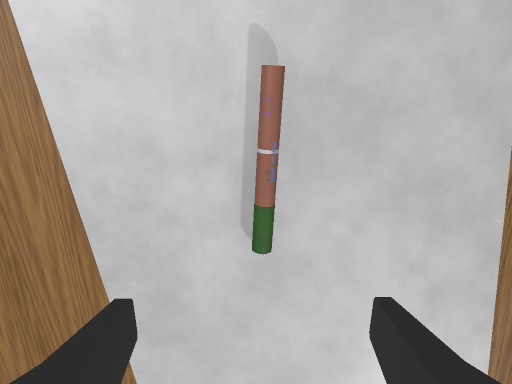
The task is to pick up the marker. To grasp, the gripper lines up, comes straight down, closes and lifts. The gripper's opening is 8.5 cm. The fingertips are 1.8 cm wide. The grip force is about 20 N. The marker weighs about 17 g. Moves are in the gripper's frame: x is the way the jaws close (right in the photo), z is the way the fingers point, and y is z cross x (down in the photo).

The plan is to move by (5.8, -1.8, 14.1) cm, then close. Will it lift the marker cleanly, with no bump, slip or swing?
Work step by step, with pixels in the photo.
Open fingertips: (274, 168) and (388, 168)
Their height above the table: 1.1 cm
Way in: a finger hits the marker at (268, 160).
Answer: No.
